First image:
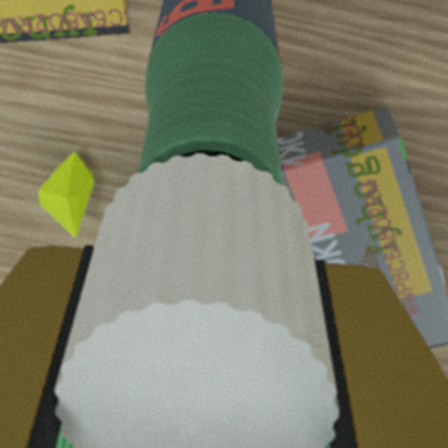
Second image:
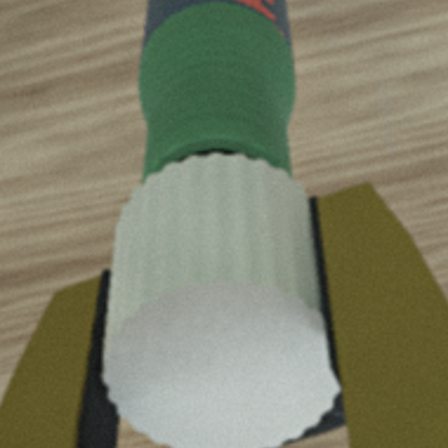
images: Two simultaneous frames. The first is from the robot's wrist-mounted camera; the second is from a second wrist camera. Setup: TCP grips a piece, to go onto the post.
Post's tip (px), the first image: [208, 202]
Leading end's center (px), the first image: [204, 245]
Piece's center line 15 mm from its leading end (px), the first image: [199, 335]
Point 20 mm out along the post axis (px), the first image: [202, 313]
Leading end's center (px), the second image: [219, 241]
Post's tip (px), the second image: [217, 204]
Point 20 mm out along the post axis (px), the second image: [217, 293]
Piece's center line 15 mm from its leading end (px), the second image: [222, 317]
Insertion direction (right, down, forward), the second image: [0.00, -0.56, 0.83]
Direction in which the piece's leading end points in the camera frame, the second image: [-0.02, -0.59, 0.81]
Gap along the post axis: 8.8 mm
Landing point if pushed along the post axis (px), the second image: [219, 204]
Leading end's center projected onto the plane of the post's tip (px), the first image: [206, 202]
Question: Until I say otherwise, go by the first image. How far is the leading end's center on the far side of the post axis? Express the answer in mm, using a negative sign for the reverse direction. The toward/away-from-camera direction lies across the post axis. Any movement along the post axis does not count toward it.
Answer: -0.1
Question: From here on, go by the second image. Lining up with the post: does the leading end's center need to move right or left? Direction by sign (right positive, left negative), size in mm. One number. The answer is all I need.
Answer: -0.2
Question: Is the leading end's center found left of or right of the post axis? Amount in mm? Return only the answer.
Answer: Right, 0.2 mm
